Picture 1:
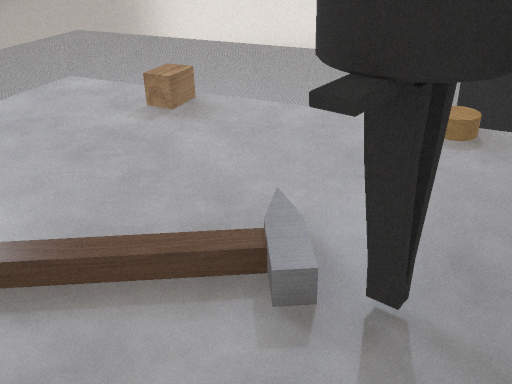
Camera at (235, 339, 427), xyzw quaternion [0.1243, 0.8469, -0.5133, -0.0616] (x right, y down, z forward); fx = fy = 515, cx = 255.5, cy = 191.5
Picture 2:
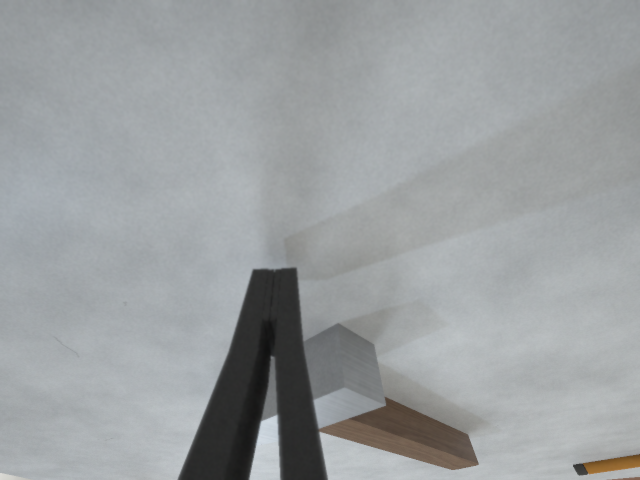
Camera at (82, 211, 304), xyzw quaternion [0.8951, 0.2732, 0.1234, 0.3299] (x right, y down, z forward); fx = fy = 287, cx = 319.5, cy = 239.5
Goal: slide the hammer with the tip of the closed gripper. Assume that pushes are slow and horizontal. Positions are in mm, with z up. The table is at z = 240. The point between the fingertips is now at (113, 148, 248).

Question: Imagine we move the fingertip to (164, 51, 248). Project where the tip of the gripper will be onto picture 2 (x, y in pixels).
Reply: (272, 416)

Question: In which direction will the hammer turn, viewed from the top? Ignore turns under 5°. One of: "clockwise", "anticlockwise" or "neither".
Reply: anticlockwise

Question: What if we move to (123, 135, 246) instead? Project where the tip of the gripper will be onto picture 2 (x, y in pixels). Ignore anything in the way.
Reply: (285, 316)

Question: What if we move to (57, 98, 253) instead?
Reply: (31, 332)

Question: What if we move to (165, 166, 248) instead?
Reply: (436, 313)

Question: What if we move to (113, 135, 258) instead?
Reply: (253, 341)
